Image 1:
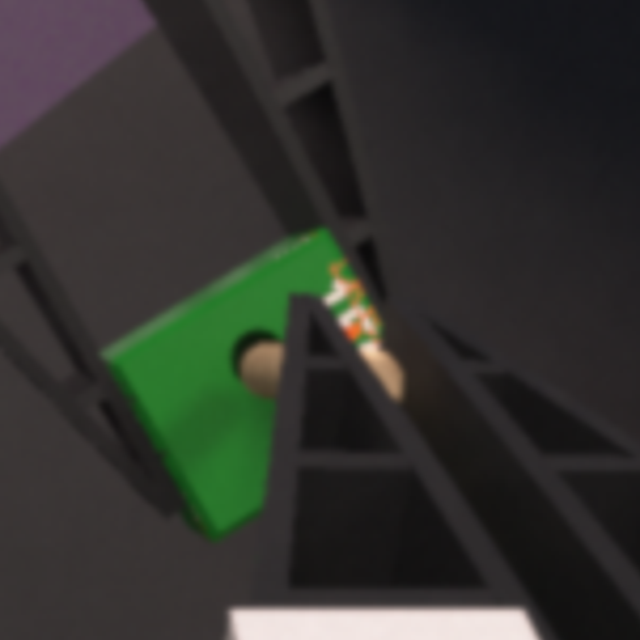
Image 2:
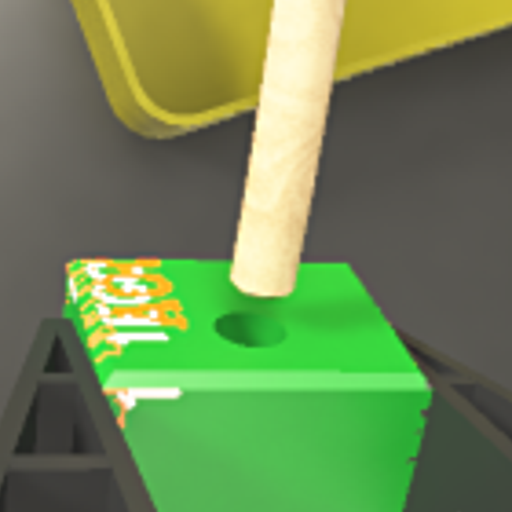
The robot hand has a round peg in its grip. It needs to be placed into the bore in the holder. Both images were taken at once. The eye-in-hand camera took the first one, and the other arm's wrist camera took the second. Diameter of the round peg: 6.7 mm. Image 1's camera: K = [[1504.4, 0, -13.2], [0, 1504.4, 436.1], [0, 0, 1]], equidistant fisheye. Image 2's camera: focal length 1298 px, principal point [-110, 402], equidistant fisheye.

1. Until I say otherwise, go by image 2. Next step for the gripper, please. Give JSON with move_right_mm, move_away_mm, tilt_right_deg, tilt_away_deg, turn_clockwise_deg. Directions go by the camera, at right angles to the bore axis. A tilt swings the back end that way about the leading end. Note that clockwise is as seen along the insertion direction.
{"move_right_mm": -0.5, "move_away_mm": -1.5, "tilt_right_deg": -2, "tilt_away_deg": 0, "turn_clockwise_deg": 0}
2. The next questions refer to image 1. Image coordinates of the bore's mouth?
[259, 358]
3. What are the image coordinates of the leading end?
[265, 371]
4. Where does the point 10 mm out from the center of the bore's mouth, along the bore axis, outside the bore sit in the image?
[277, 359]
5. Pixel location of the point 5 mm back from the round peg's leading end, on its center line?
[273, 372]
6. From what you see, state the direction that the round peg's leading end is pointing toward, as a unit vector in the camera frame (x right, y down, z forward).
[-0.01, -0.07, 1.00]
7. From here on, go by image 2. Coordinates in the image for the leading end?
[261, 287]
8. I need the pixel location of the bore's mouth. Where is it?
[250, 329]
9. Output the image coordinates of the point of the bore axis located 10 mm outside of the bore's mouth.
[262, 242]
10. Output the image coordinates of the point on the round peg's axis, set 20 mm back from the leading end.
[293, 105]
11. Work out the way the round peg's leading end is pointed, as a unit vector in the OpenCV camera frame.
[-0.04, 0.85, 0.53]
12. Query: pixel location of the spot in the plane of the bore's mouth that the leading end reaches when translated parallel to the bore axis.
[255, 324]
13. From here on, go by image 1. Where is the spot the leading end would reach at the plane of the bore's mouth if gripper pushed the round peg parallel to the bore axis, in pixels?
[257, 370]
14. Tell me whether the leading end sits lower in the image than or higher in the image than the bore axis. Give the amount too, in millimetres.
1.5 mm lower
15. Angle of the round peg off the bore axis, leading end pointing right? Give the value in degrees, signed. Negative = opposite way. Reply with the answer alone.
2
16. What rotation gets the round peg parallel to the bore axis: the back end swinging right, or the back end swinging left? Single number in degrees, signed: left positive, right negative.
-2
